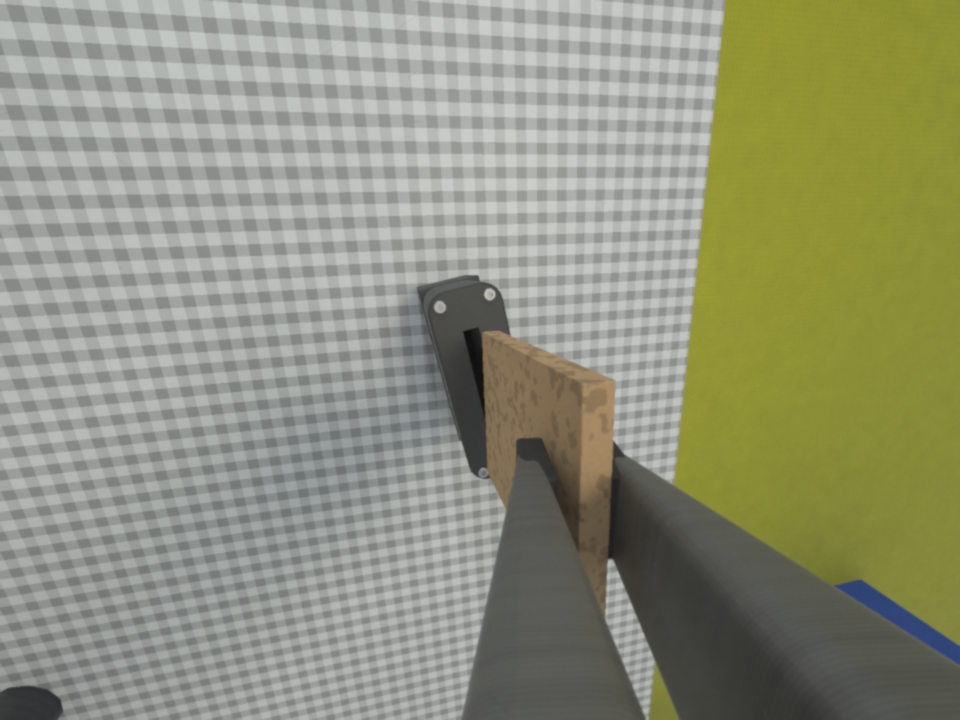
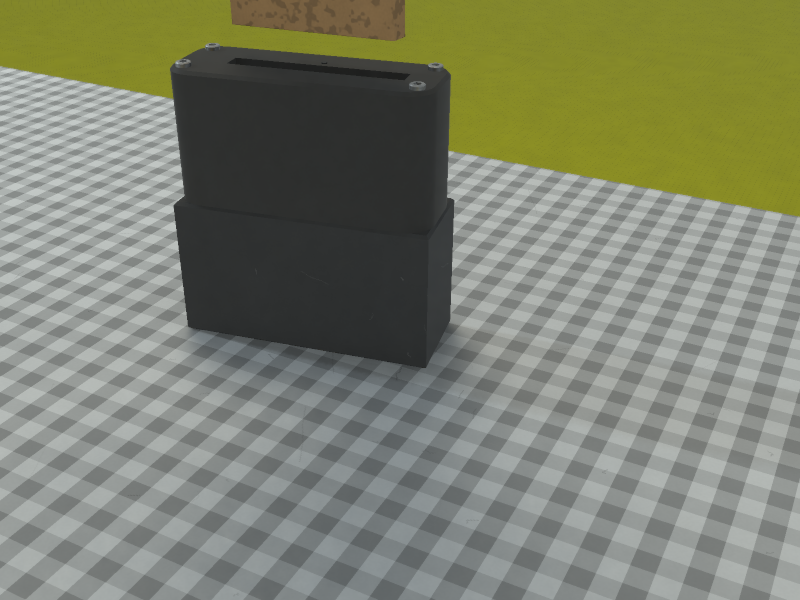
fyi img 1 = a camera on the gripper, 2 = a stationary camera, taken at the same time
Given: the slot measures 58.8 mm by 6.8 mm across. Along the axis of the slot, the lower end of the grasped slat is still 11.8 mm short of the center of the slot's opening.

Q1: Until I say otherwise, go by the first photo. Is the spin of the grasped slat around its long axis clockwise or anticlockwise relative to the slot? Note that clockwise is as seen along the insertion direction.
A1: Clockwise
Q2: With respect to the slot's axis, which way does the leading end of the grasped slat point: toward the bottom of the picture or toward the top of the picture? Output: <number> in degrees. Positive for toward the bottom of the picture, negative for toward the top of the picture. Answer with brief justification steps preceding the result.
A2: Leading end at (492, 404)
50 mm back along its center line: (541, 463)
If it were straight, that would be at (535, 471)
The difference has a component of 6.5 px toward the top of the picture
At about 3.41 px/mm, that's 6.5 / 3.41 = 1.9 mm
Its rear end leans asin(1.9 / 50) = 2° that way, so its leading end points toward the bottom of the picture
Final answer: 2
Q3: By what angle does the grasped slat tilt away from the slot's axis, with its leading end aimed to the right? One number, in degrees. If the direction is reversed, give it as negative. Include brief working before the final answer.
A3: Leading end at (492, 404)
50 mm back along its center line: (541, 463)
If it were straight, that would be at (535, 471)
The difference has a component of 6.0 px to the right
At about 3.64 px/mm, that's 6.0 / 3.64 = 1.6 mm
Its rear end leans asin(1.6 / 50) = 2° that way, so its leading end points to the left
Final answer: -2
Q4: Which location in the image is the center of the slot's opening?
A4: (486, 394)
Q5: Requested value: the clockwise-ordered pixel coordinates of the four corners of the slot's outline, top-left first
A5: (462, 331), (478, 326), (508, 451), (493, 455)
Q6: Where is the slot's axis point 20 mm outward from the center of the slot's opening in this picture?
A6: (497, 412)
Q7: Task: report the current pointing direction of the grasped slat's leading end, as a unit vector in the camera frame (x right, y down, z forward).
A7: [-0.22, -0.20, 0.95]
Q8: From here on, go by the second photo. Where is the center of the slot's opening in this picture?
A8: (317, 68)
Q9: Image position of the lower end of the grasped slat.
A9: (315, 30)
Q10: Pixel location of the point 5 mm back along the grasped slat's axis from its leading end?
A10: (314, 13)
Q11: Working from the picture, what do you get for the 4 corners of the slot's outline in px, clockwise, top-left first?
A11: (226, 63), (235, 57), (410, 74), (404, 80)
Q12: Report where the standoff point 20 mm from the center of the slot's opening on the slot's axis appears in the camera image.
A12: (314, 3)
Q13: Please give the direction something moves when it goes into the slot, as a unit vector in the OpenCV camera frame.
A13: [0.00, 0.87, 0.49]
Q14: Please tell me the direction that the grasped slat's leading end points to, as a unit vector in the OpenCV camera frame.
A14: [0.01, 0.89, 0.45]
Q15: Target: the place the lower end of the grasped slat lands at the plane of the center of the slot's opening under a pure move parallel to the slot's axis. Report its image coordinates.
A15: (317, 68)
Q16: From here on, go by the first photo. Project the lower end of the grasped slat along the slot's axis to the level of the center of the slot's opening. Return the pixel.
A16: (486, 394)
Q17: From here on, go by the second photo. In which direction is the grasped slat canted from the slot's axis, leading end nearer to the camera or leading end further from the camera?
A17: Nearer
